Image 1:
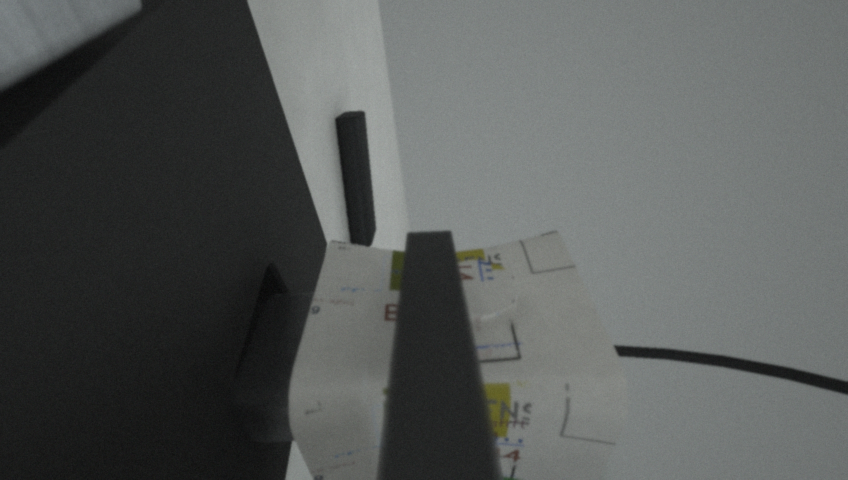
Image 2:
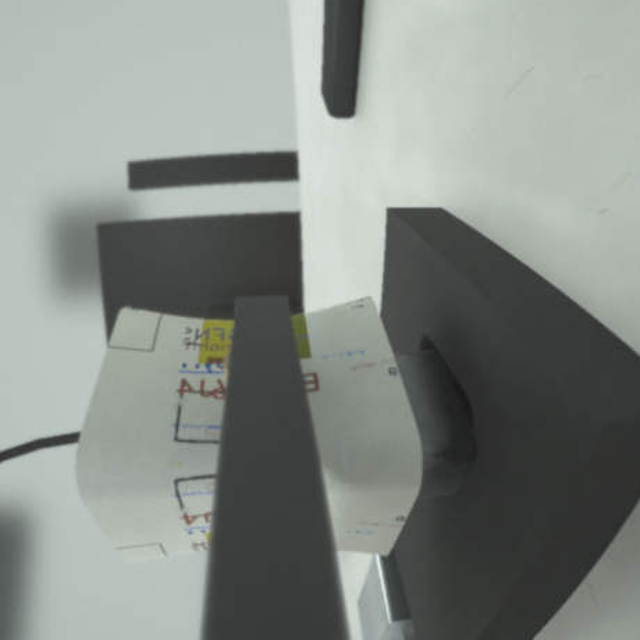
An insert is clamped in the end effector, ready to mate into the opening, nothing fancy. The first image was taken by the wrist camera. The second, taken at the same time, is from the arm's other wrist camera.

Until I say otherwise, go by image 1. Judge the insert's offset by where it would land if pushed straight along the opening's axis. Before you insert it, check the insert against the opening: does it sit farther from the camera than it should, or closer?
Closer

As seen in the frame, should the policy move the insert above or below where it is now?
Above

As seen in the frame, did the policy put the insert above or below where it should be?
Below

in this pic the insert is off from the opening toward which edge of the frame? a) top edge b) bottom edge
b

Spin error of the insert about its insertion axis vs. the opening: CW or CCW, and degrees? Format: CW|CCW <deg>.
CW 12

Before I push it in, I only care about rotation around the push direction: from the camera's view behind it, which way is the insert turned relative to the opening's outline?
Clockwise

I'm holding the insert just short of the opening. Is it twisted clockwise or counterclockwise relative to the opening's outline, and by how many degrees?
Clockwise, 12 degrees.
